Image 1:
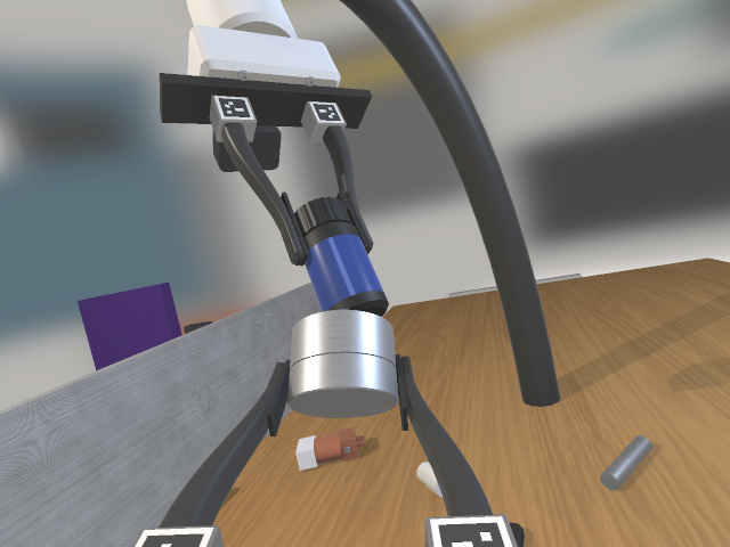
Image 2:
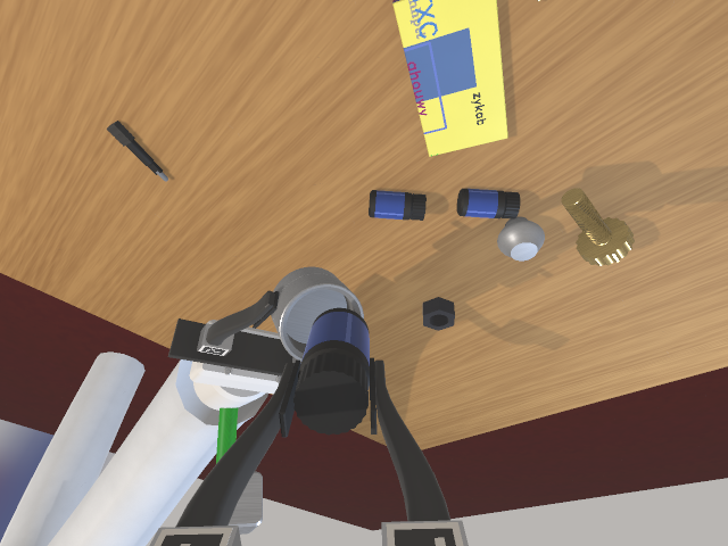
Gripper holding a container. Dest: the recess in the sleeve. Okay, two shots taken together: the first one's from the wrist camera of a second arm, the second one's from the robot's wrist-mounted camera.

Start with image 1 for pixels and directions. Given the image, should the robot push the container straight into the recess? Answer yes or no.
No. Swing the container's tail end 20 degrees right and 7 degrees to the far side, pivoting on its leading end. Shift the container 7 mm left. Then guide it straight in.
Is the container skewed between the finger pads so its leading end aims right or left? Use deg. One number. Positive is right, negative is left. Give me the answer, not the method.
0
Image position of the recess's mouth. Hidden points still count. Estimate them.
(343, 332)
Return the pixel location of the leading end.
(360, 320)
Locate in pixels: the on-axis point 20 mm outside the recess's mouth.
(342, 288)
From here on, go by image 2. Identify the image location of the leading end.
(340, 333)
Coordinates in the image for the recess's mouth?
(323, 325)
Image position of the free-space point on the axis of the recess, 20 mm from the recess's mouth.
(336, 344)
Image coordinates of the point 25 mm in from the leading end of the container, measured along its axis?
(336, 360)
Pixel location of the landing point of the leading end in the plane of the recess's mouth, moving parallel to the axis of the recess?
(337, 328)
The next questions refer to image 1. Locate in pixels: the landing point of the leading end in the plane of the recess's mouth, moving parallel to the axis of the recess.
(360, 331)
